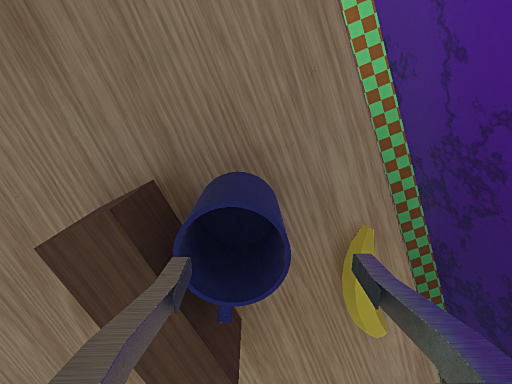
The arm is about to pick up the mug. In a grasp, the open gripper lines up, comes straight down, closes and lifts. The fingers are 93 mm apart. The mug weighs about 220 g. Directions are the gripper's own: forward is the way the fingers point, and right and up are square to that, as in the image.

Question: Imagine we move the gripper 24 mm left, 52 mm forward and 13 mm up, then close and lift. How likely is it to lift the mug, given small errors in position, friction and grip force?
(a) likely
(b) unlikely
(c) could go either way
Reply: c
